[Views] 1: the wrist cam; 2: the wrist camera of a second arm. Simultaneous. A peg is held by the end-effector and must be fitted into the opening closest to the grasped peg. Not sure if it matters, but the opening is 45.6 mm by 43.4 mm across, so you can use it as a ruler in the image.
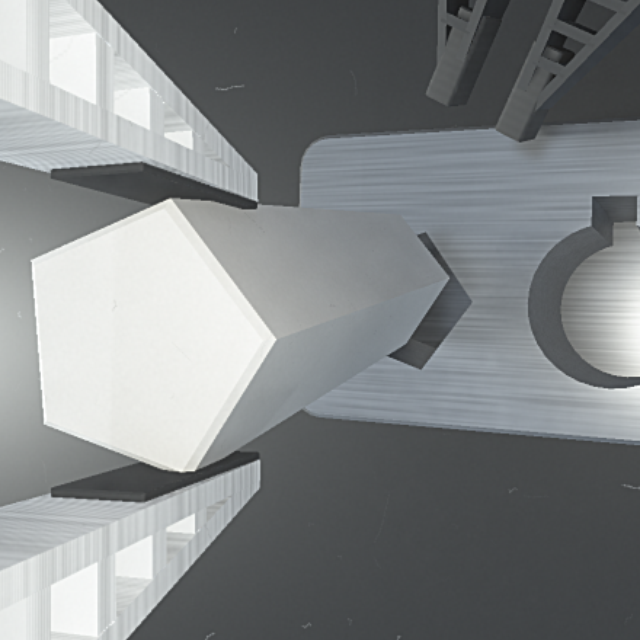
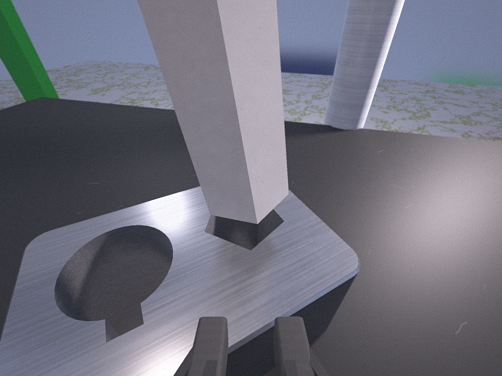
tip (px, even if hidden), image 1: (383, 280)
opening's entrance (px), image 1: (402, 300)
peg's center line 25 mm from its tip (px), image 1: (362, 285)
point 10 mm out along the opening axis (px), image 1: (391, 299)
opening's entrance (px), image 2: (243, 217)
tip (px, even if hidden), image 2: (247, 198)
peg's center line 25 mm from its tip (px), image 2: (239, 155)
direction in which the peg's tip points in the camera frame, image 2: [0.15, 0.80, 0.58]
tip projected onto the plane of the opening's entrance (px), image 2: (247, 223)
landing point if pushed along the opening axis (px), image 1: (403, 283)
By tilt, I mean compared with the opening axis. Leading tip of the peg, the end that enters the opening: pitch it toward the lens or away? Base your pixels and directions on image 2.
Away
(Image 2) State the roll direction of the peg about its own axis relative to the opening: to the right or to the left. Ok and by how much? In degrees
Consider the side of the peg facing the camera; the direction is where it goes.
2.7° right
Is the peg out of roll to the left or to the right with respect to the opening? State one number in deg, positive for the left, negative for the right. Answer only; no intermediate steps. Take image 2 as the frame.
-2.7
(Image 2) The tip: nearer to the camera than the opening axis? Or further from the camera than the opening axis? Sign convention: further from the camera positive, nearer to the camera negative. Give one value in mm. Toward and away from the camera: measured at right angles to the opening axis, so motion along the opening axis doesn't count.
-5
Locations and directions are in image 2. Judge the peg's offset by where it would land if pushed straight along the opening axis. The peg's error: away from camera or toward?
Toward the camera.
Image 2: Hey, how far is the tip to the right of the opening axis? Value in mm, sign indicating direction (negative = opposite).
2
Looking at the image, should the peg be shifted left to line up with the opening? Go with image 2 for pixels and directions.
Yes
